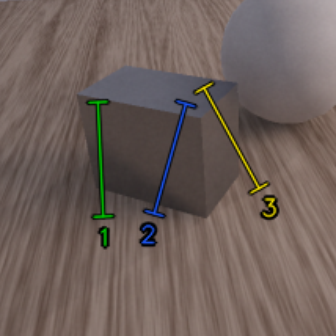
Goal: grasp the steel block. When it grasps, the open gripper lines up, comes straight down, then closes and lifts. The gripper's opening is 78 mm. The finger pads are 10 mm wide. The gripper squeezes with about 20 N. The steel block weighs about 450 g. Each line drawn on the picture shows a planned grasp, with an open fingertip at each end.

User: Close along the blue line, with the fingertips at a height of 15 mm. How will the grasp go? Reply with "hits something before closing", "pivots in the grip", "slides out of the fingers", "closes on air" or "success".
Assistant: success
